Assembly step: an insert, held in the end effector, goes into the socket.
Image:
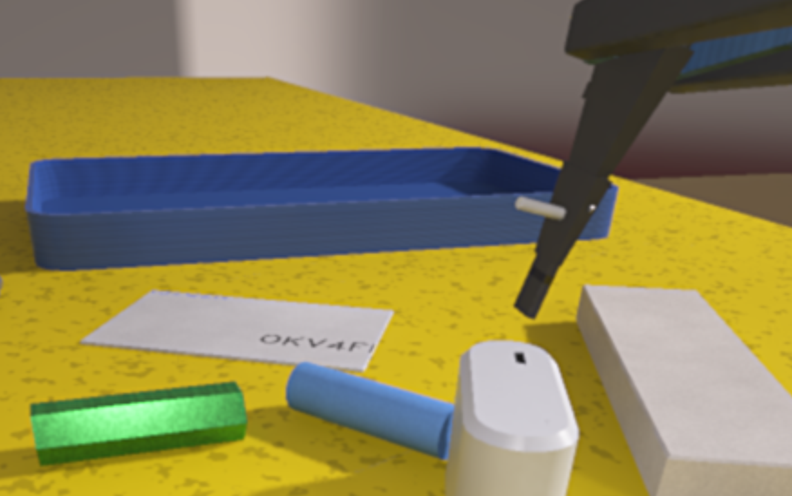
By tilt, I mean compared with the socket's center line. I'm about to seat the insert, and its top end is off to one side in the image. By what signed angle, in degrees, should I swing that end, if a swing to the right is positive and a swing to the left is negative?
-16°
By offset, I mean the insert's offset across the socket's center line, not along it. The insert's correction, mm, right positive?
1 mm
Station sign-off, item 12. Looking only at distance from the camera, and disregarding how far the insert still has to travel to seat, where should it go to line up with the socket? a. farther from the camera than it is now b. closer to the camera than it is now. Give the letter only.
a
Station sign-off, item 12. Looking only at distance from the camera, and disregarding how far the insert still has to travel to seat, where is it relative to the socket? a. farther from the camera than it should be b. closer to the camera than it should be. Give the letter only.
b
